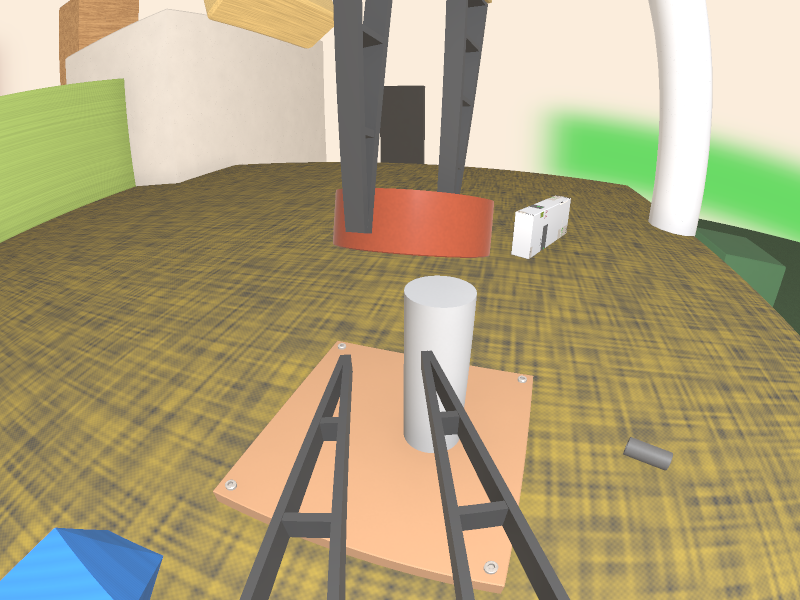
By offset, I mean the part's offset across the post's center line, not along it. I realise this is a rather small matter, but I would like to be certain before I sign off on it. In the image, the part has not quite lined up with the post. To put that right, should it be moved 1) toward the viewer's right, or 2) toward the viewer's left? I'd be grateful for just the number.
1
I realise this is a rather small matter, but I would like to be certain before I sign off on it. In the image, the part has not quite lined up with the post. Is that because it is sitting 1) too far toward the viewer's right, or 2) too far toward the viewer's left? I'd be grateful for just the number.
2
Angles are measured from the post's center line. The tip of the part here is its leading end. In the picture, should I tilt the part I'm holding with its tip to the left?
No
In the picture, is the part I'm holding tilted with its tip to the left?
Yes
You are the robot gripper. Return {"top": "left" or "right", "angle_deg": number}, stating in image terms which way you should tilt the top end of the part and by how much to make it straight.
{"top": "left", "angle_deg": 3}
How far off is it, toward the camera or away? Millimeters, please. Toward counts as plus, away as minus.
+4.2 mm
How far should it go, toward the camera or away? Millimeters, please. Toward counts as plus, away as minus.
-4.2 mm
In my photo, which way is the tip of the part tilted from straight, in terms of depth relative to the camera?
Toward the camera
